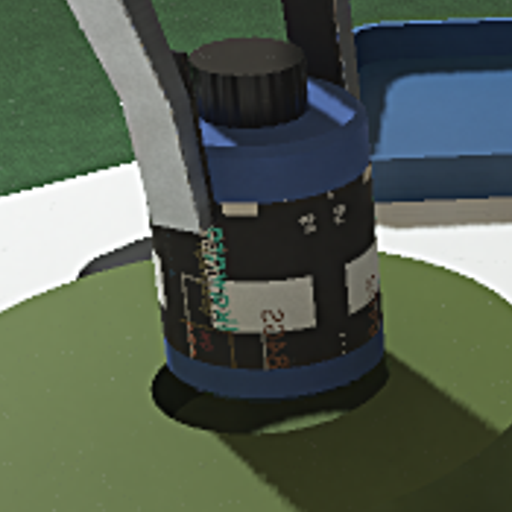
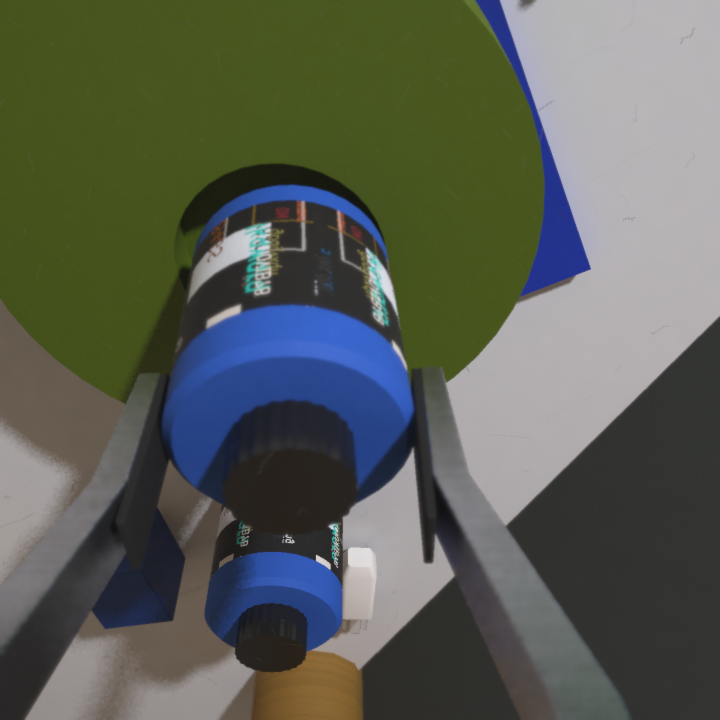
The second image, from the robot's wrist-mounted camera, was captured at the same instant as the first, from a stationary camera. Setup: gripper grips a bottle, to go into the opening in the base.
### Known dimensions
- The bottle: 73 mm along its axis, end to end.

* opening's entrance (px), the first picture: [272, 376]
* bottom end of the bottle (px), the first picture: [277, 357]
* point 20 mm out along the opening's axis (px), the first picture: [259, 298]
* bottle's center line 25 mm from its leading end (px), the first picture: [267, 258]
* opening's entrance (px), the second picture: [281, 262]
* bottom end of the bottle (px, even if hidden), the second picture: [291, 269]
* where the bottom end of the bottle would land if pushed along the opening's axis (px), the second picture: [292, 262]
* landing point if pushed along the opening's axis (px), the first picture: [279, 370]

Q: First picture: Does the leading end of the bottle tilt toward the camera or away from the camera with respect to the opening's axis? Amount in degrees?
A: 1° toward

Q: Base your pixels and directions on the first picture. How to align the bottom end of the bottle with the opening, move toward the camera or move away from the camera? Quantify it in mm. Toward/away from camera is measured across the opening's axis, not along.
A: 2 mm toward

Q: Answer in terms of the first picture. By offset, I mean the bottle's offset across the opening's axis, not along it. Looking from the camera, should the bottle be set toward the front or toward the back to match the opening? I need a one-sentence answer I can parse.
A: It should be set toward the front.

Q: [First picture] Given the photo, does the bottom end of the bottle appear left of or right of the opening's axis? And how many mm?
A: 2 mm right

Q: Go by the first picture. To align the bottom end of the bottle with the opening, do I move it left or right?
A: left

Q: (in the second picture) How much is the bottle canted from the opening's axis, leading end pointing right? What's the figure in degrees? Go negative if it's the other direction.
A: -3
